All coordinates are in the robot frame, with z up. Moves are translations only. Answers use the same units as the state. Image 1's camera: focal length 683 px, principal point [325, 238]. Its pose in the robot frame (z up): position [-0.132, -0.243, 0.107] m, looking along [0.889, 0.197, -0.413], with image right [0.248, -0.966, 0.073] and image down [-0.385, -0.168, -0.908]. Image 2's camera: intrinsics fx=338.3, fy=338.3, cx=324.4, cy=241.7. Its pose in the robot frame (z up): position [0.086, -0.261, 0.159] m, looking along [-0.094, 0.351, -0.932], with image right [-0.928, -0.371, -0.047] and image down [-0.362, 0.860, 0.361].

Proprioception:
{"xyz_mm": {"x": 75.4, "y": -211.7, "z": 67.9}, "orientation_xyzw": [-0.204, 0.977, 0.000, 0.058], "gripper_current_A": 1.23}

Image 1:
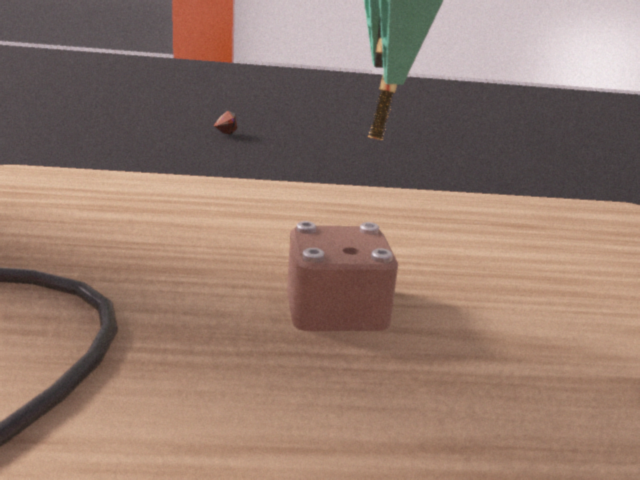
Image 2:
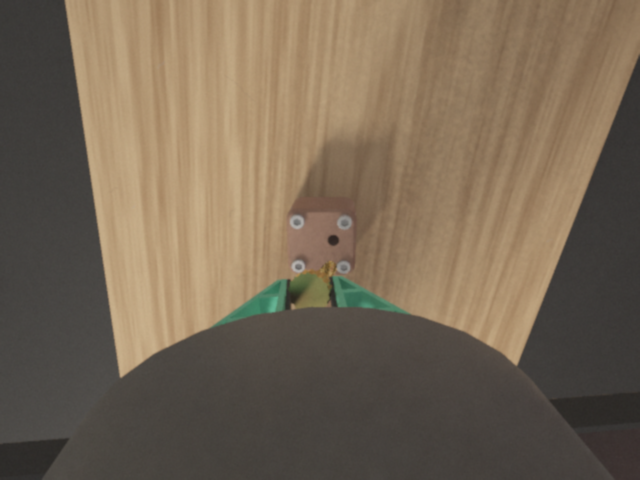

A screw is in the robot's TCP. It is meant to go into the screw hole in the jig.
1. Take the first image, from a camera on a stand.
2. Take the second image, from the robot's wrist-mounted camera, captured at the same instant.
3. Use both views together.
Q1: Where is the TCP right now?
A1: {"x": 75.4, "y": -211.7, "z": 67.9}

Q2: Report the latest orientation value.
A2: [-0.204, 0.977, 0.000, 0.058]

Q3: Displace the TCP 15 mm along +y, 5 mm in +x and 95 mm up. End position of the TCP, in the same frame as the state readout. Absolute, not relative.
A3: {"x": 80.4, "y": -196.7, "z": 162.9}
